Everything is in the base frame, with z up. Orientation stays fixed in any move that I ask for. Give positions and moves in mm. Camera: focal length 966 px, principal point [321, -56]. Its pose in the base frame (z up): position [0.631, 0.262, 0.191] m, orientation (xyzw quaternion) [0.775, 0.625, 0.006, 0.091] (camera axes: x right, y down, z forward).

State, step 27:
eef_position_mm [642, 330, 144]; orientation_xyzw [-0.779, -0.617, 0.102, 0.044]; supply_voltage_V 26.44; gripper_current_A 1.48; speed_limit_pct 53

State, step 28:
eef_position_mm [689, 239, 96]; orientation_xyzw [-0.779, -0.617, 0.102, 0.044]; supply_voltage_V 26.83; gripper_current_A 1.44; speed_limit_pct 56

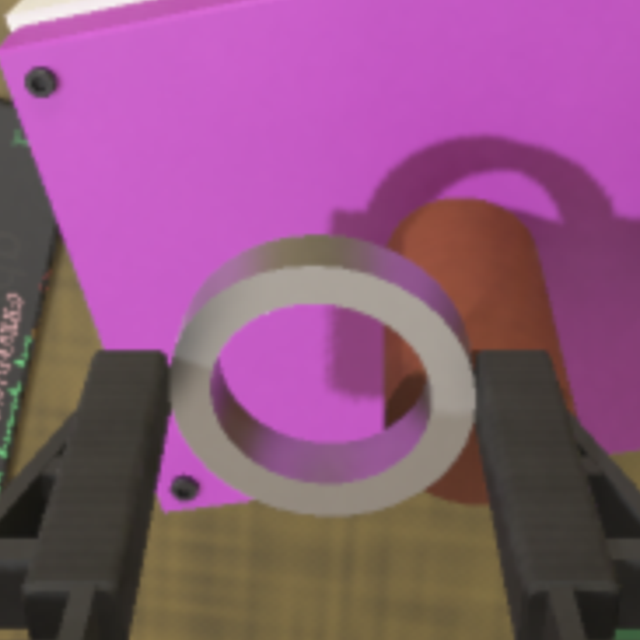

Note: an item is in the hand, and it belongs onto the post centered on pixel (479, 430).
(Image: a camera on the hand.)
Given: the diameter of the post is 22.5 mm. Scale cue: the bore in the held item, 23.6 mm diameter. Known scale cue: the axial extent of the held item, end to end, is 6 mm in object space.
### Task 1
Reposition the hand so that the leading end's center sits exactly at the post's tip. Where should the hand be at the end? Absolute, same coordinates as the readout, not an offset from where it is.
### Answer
[703, 254, 92]
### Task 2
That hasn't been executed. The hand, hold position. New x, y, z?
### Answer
[689, 239, 96]
